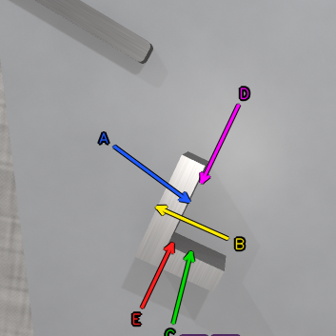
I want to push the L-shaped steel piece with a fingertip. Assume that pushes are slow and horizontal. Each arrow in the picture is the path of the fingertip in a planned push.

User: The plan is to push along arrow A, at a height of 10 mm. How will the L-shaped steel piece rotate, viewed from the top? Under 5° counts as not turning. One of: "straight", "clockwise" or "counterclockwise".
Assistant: clockwise
